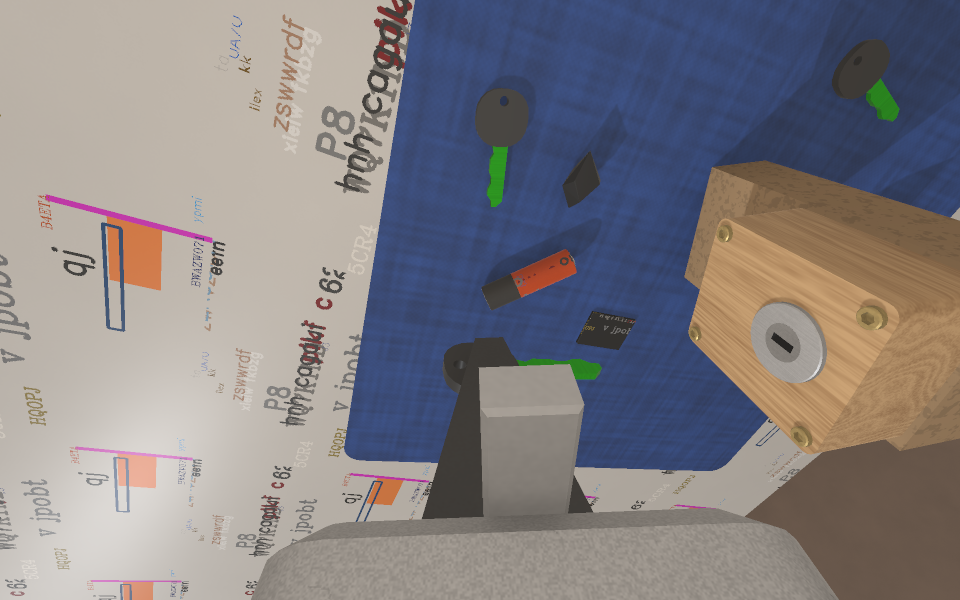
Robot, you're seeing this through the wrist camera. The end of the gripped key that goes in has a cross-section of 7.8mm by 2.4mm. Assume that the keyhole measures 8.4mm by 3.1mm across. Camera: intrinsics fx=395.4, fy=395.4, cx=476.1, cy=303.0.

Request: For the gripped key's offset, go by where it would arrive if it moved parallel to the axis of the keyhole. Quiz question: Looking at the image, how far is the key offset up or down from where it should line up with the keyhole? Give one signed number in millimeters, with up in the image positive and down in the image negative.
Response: +2 mm
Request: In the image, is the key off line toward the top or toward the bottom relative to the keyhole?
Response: Toward the top
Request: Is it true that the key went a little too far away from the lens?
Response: No
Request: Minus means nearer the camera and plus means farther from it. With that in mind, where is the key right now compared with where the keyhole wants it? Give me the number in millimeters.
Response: -2 mm
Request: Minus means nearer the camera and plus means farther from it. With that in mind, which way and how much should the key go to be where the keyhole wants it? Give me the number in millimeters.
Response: +2 mm
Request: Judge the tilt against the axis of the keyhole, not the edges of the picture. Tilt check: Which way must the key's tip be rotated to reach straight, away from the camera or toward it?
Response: The tip must be rotated 10° toward the camera.
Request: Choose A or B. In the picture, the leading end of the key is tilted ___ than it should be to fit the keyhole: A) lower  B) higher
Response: A
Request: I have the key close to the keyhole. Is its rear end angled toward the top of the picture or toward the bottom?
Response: Top
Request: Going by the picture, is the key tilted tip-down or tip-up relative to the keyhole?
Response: tip-down
